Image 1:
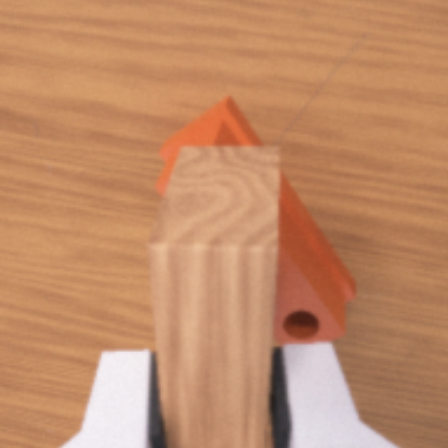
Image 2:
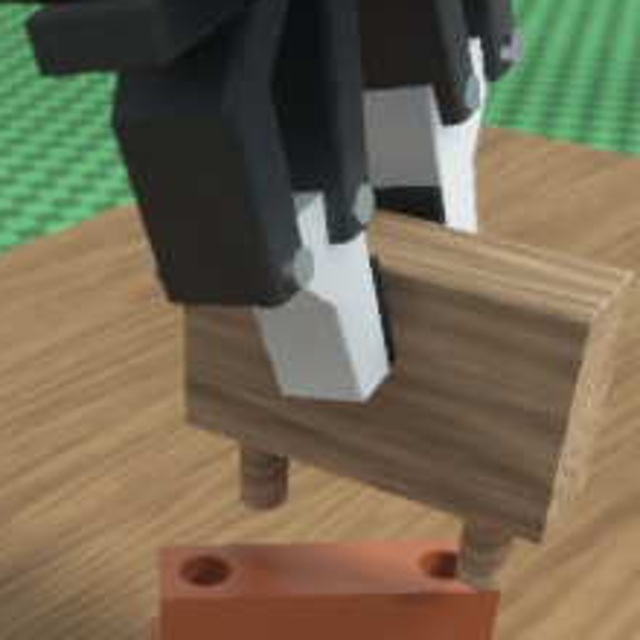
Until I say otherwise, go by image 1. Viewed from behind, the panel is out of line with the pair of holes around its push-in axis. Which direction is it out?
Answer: Clockwise
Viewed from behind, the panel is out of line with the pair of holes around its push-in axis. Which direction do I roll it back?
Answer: Counterclockwise
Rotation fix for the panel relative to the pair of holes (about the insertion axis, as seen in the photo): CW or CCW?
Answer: CCW
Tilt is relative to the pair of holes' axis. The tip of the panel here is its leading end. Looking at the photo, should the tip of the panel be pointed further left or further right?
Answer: It should be pointed further right.
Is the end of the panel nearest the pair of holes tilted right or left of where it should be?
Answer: left
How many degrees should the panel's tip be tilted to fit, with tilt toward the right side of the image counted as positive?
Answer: 3°
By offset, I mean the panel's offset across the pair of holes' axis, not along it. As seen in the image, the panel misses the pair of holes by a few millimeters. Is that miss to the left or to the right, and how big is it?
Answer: To the left, 5 mm
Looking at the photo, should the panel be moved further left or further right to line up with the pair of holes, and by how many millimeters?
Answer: Further right, 5 mm
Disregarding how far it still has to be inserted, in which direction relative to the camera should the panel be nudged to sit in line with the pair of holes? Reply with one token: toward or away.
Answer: away
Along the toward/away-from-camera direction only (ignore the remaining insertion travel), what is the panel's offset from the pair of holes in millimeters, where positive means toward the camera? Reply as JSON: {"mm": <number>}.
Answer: {"mm": 4}
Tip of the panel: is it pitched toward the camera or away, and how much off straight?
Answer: Away, 2°
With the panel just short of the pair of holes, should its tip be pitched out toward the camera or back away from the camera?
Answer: Out toward the camera
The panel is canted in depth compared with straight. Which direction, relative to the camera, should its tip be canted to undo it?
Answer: Toward the camera
